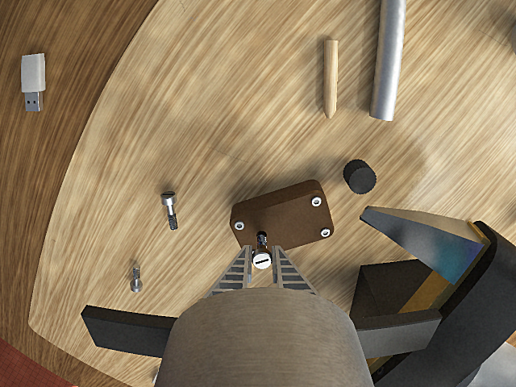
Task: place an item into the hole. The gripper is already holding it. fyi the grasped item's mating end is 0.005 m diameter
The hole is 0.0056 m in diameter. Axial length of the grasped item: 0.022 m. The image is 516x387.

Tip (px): (261, 238)

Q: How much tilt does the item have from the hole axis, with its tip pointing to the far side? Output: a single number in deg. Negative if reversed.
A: 7
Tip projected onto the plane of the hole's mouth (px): (261, 235)
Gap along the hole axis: 2.3 mm
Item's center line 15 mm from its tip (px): (261, 253)
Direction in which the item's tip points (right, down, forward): [0.00, -0.34, 0.94]
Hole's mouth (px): (261, 235)

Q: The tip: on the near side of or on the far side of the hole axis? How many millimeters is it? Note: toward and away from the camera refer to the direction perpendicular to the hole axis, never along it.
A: 0.5 mm to the far side
